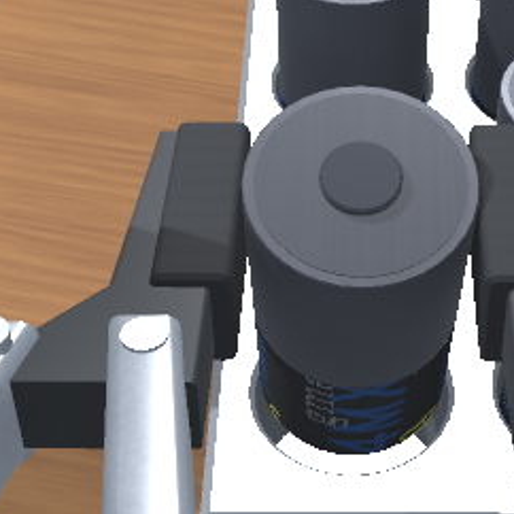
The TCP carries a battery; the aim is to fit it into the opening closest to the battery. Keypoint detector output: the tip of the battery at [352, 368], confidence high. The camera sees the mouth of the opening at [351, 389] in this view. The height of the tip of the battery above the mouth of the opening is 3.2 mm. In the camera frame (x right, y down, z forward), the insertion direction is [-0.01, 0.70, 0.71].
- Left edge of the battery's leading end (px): [260, 367]
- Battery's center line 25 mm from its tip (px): [356, 287]
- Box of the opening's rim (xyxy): [254, 316, 448, 470]
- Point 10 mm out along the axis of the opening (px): [352, 344]
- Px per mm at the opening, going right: 7.1
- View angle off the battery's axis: 24 degrees
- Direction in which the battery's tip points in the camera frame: [-0.02, 0.50, 0.87]
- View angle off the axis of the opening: 38 degrees
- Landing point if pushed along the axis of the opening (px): [352, 382]
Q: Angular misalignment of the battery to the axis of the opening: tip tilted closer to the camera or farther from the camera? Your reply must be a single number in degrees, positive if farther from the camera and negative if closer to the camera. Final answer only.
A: 15
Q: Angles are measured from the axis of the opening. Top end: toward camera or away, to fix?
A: away
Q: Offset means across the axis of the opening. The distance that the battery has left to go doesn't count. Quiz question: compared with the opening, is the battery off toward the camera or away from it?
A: Away from it
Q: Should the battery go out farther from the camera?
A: No
